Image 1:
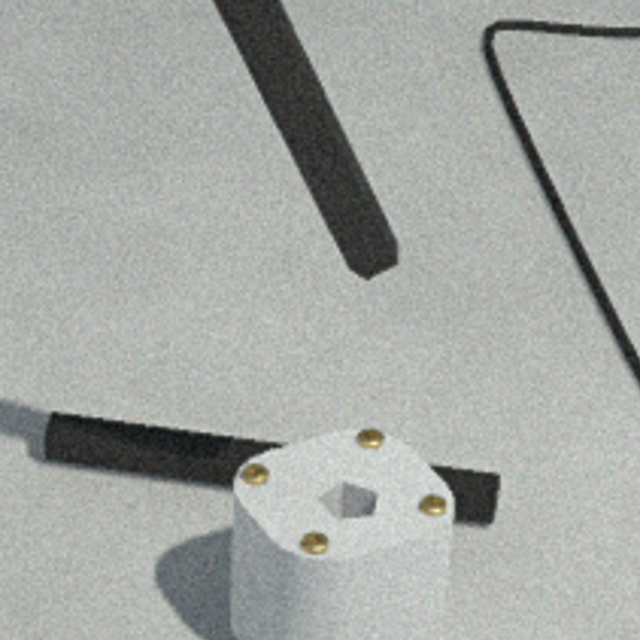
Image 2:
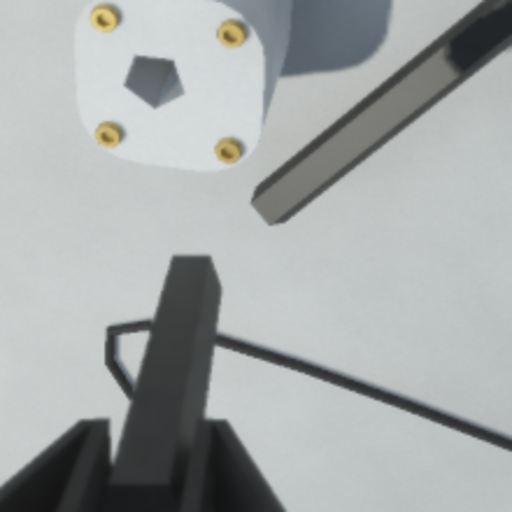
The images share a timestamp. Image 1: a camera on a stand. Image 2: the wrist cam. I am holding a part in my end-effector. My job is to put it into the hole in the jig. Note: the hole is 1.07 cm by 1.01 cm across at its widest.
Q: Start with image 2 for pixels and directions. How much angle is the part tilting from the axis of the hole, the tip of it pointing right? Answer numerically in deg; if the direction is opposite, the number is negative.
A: 0
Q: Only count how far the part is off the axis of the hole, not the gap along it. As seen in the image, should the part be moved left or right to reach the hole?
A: Left
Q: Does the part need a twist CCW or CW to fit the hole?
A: It needs a 5° twist CW.
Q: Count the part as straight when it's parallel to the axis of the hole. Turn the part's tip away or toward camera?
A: toward
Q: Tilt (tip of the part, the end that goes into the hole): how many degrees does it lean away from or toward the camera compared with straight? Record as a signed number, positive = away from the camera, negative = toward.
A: 25°
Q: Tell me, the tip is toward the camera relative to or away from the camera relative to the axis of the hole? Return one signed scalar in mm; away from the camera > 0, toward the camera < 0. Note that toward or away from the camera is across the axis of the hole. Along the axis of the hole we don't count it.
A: +6.4
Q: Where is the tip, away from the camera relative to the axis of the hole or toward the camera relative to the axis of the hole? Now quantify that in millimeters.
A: Away, 6.4 mm
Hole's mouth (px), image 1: [349, 501]
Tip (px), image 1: [375, 260]
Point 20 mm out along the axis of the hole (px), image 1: [355, 404]
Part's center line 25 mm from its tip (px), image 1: [318, 145]
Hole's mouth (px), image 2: [154, 80]
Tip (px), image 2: [192, 279]
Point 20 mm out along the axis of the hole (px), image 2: [124, 146]
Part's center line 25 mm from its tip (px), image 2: [181, 329]
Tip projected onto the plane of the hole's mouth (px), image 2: [236, 147]
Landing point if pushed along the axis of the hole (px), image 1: [364, 438]
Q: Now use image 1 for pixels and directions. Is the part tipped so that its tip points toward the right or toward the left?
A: Its tip points toward the right.
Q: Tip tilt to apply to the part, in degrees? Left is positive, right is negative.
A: +24°
